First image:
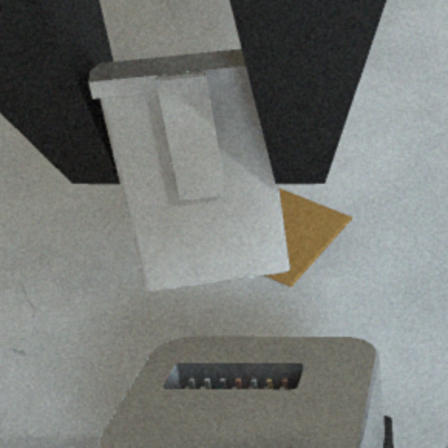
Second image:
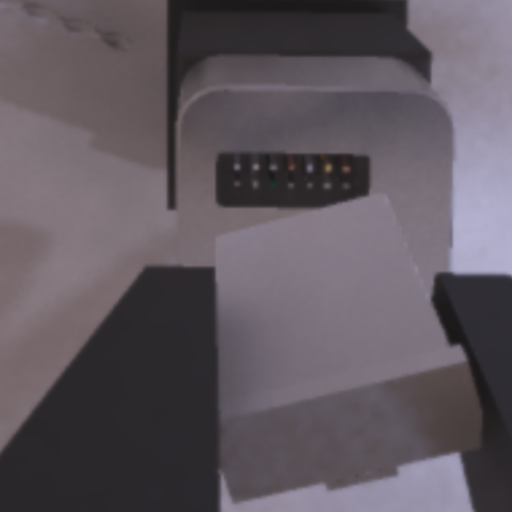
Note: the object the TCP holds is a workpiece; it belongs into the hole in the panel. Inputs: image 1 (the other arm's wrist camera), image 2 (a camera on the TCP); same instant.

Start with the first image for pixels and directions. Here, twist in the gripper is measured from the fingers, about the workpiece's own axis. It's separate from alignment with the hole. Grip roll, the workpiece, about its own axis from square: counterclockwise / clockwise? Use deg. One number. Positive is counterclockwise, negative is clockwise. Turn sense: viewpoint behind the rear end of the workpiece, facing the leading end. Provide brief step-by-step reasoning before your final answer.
Across its leading end, its midline runs from (145, 281) to (287, 260)
Square in the fingers, that would run from (148, 271) to (286, 270)
So it's rolled about 18° counterclockwise
Answer: 18
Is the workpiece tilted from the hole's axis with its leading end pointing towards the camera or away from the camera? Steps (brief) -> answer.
If it were straight, the workpiece would be seen about 66° from end-on
It's seen about 63° from end-on
Its rear end leans 66 - 63 = 3° towards the camera, so its leading end points away from the camera
Answer: Away
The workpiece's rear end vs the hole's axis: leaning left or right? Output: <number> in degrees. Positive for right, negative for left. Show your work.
Leading end at (217, 271)
20 mm back along its center line: (192, 138)
If it were straight, that would be at (195, 136)
The difference has a component of 2.8 px left
At about 7.6 px/mm, that's 2.8 / 7.6 = 0.4 mm
Its rear end leans asin(0.4 / 20) = 1° that way, so its leading end points right
Answer: -1
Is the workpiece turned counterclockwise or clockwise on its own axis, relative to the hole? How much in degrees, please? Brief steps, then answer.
Across its leading end, its midline runs from (145, 281) to (287, 260)
Matched to the hole, that would run from (148, 271) to (286, 270)
So it's rolled about 18° counterclockwise
Answer: 18° counterclockwise
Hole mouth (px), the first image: (234, 375)
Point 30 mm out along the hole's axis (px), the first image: (204, 192)
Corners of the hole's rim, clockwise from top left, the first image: (175, 362), (305, 363), (296, 389), (161, 389)
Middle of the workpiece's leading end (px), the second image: (307, 241)
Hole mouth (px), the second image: (292, 180)
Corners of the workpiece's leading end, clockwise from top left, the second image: (213, 235), (384, 190), (401, 247), (232, 291)
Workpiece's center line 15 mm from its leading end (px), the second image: (323, 321)
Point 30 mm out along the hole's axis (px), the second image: (320, 300)
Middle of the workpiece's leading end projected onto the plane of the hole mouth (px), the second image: (292, 179)
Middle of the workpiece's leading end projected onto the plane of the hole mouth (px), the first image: (234, 375)
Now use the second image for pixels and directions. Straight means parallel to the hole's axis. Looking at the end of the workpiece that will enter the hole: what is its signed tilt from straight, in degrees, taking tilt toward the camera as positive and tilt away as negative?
3°
